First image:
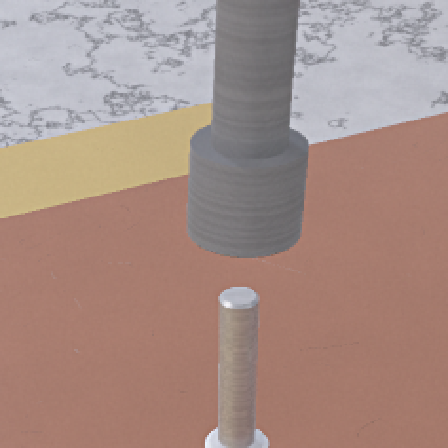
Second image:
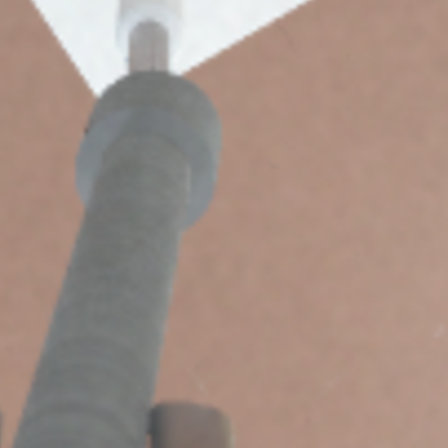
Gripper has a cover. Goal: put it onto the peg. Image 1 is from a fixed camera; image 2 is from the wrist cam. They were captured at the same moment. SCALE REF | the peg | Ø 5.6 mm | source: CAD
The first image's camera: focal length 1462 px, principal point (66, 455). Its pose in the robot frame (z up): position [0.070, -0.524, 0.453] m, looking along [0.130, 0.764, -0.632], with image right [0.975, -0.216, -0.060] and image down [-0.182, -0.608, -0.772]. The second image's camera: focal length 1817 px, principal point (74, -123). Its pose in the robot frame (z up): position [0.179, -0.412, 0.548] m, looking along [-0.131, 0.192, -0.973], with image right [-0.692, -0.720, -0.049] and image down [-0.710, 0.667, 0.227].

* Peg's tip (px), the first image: (239, 295)
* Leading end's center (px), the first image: (243, 232)
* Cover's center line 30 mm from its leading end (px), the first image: (257, 12)
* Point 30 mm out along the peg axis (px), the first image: (242, 97)
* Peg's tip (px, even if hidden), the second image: (147, 106)
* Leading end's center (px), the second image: (155, 132)
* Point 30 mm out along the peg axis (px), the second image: (144, 206)
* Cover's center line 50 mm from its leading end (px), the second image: (106, 333)
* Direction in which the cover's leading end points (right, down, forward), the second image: [0.13, -0.22, 0.97]
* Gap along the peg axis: 1.10 cm
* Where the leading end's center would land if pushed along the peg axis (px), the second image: (155, 99)
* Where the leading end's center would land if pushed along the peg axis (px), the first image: (242, 300)

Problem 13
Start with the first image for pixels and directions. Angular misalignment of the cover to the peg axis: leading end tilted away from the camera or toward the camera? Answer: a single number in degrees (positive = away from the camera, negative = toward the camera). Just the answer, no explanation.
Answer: -4

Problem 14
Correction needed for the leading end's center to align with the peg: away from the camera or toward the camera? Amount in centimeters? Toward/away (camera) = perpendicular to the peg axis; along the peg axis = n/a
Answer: Away, 0.13 cm

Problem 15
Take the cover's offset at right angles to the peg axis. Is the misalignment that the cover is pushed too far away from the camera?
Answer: No

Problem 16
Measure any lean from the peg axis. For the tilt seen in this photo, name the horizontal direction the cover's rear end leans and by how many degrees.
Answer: Right, 2°

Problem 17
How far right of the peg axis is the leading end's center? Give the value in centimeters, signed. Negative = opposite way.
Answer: +0.04

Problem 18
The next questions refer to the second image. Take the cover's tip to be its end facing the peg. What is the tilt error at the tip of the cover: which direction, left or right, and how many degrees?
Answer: Right, 5°

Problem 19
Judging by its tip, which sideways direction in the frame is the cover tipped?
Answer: Right

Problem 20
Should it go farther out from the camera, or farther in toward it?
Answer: Farther out from the camera, 0.9 mm.

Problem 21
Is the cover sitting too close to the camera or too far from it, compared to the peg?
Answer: Too close
